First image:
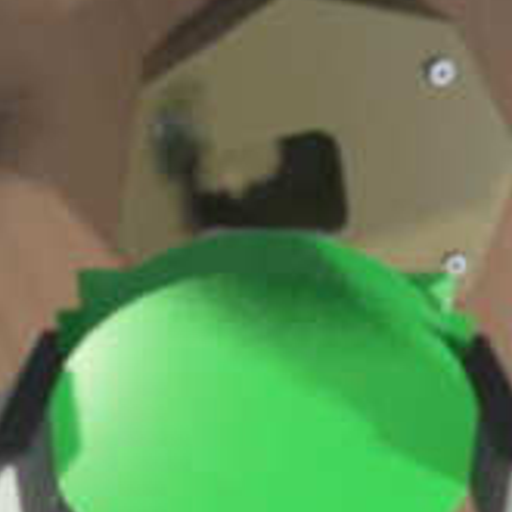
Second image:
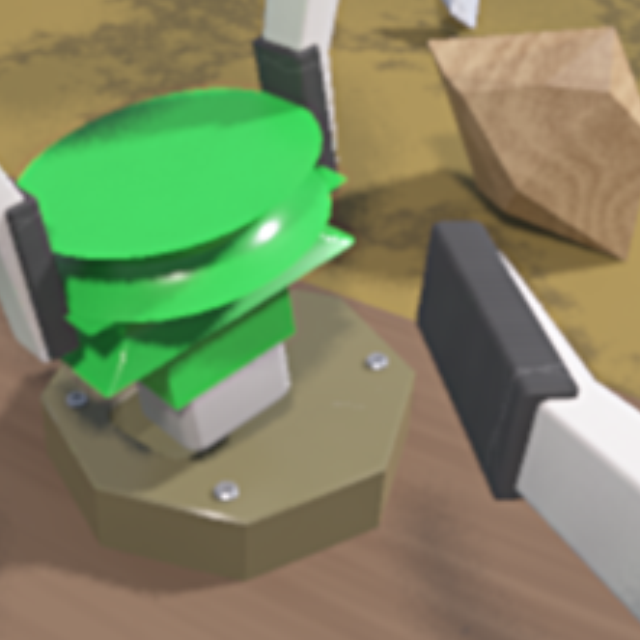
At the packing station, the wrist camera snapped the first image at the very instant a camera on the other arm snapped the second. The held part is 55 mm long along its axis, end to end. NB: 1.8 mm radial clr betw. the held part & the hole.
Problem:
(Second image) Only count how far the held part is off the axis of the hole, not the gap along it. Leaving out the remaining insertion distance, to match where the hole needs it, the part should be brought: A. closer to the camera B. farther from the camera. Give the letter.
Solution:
B
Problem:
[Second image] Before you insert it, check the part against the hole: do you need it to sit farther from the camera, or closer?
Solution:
Farther
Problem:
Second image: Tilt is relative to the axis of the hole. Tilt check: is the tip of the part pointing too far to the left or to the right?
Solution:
right
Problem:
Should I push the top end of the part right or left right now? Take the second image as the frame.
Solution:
Right
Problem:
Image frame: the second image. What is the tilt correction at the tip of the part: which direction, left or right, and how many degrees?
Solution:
Left, 9°
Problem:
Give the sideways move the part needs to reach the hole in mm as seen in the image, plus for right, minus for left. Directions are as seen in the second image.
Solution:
-5.9 mm
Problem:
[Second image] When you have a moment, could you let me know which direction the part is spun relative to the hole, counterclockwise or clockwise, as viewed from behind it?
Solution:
Clockwise
